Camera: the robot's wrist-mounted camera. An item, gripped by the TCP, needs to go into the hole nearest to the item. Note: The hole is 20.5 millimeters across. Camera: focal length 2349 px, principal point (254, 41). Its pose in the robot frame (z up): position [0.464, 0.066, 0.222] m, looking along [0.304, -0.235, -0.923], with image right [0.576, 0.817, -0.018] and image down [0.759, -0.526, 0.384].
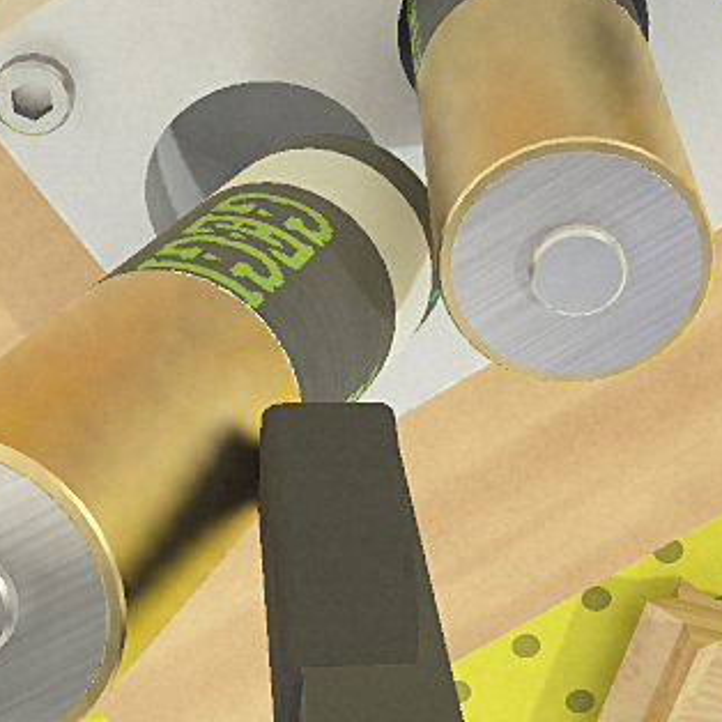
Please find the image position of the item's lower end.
(338, 243)
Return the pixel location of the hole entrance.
(266, 192)
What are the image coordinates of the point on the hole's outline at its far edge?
(266, 299)
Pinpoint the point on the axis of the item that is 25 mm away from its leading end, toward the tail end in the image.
(227, 348)
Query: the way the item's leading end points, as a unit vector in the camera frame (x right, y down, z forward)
[0.34, -0.21, 0.92]
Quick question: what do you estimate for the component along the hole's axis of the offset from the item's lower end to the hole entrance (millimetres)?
11.6
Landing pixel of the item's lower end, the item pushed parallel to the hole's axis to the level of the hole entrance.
(336, 179)
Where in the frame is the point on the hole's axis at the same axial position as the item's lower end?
(264, 257)
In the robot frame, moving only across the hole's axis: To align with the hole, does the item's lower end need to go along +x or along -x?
-x
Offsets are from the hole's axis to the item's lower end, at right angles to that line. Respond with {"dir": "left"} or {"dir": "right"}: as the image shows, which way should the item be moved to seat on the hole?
{"dir": "left"}
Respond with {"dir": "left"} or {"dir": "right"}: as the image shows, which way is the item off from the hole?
{"dir": "right"}
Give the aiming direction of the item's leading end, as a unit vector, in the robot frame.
[0.31, 0.17, -0.93]
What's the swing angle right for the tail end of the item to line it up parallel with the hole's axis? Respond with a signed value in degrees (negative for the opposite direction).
19
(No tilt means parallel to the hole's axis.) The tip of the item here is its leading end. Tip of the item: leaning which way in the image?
Right
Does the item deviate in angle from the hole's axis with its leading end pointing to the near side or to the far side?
Far side
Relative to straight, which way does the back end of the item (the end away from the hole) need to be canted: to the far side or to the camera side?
Far side
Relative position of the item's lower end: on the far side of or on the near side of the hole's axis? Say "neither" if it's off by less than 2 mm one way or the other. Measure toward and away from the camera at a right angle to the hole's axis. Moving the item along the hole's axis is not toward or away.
neither
